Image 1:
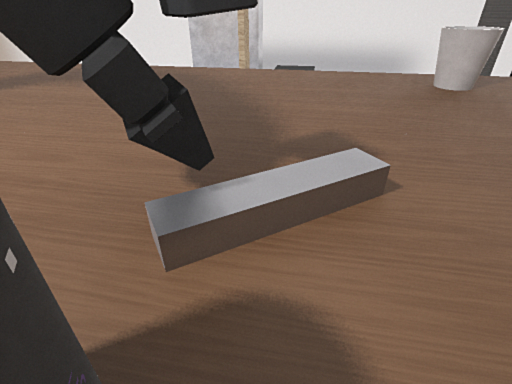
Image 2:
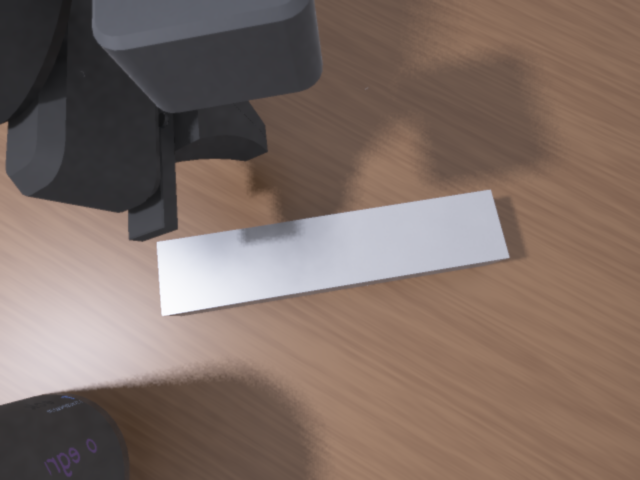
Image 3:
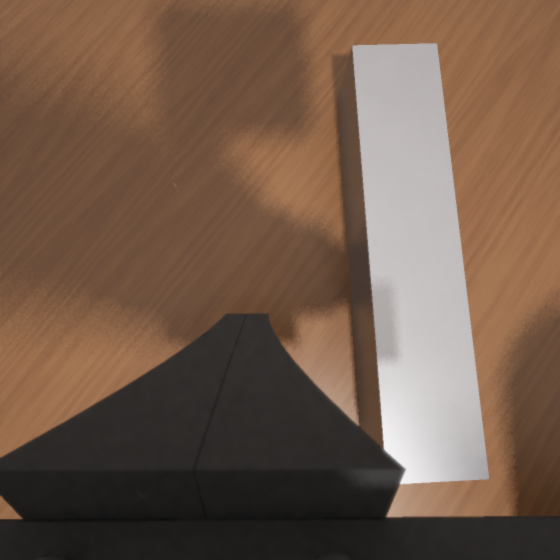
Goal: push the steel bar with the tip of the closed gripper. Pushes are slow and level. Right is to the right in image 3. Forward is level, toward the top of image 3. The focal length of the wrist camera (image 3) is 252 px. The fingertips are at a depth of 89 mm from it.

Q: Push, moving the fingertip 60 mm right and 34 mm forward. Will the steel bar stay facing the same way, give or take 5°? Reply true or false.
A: true

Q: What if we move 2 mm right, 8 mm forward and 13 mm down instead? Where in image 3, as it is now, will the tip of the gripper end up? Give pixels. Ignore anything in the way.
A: [256, 307]

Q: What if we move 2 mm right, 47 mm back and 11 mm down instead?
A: [256, 453]

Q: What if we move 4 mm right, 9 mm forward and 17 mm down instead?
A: [261, 304]
